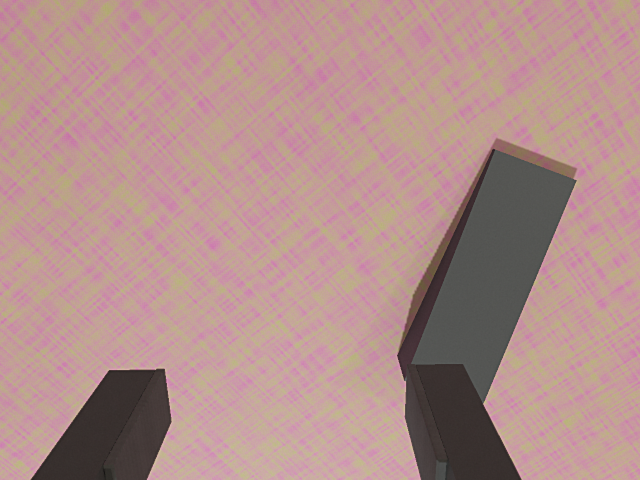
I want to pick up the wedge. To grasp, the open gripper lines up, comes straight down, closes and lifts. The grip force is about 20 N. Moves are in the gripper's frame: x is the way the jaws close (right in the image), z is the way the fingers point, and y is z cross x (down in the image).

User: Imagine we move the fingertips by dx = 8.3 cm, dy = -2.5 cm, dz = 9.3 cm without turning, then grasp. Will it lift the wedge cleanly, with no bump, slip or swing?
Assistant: No.

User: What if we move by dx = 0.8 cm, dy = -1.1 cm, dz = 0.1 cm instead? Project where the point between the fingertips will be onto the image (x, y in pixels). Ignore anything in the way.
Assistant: [315, 355]

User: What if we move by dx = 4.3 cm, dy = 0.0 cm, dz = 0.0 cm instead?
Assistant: [440, 389]

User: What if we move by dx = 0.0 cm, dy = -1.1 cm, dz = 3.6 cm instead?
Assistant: [292, 302]

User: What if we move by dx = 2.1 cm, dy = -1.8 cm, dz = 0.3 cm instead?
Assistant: [362, 327]

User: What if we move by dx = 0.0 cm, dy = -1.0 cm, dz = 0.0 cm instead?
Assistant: [285, 361]

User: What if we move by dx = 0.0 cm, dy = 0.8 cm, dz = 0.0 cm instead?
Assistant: [286, 416]
